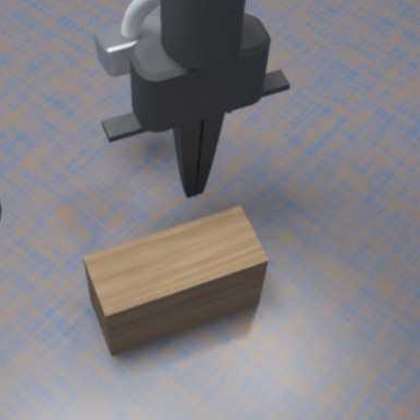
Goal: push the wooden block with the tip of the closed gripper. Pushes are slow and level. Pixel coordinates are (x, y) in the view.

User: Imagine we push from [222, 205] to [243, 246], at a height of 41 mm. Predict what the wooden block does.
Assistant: It slides, and turns clockwise by about 15° (seen from above).
